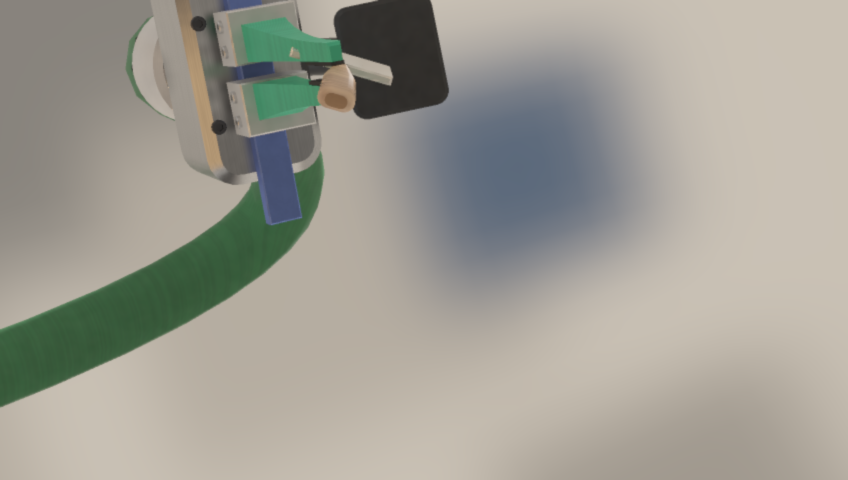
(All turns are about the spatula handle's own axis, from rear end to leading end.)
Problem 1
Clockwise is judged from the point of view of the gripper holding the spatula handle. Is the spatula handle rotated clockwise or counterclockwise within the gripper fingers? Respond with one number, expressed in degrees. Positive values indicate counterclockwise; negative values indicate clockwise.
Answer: 26
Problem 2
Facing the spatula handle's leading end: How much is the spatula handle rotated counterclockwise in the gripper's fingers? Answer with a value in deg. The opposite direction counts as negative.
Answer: -26
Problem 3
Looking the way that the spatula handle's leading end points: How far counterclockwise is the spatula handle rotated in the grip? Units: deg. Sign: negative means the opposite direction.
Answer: 26
